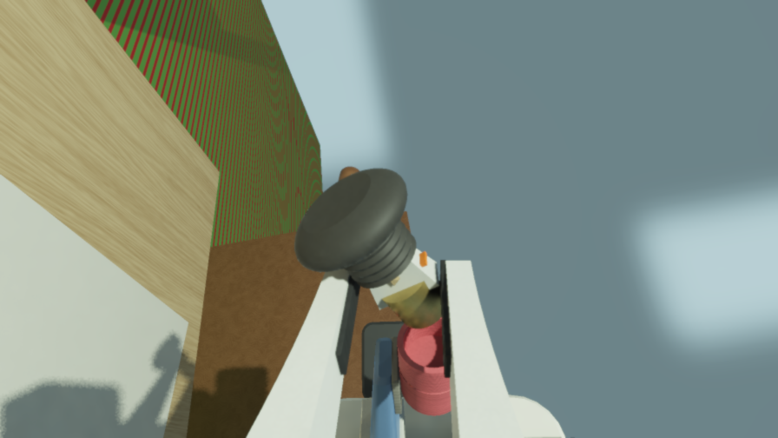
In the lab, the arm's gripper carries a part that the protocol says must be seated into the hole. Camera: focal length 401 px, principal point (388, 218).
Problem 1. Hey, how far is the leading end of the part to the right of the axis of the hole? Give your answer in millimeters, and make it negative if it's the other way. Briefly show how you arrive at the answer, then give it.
Leading end at (425, 306), hole at (432, 340)
Gap along the axis ≈ 11.7 mm
Pushed straight in, it lands at (425, 332)
Its miss has a component of 6.4 px left
Scale that way ≈ 3.55 px/mm
Offset = 6.4 / 3.55 = 1.8 mm
Answer: -1.8

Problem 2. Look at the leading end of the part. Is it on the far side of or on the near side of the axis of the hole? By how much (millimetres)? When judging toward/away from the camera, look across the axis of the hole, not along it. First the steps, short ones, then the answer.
Leading end at (425, 306), hole at (432, 340)
Gap along the axis ≈ 11.7 mm
Pushed straight in, it lands at (425, 332)
Its miss has a component of 7.6 px to the far side
Scale that way ≈ 3.02 px/mm
Offset = 7.6 / 3.02 = 2.5 mm
Answer: 2.5 mm to the far side

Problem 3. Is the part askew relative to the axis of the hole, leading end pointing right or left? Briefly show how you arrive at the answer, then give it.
Leading end at (425, 306)
30 mm back along its center line: (361, 231)
If it were straight, that would be at (425, 218)
The difference has a component of 64.0 px left
At about 4.42 px/mm, that's 64.0 / 4.42 = 14.5 mm
Its back end leans asin(14.5 / 30) = 29° that way, so its leading end points right
Answer: Right

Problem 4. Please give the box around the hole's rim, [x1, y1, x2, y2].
[403, 317, 461, 367]

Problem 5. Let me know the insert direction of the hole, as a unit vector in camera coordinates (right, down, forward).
[0.06, 0.78, 0.62]
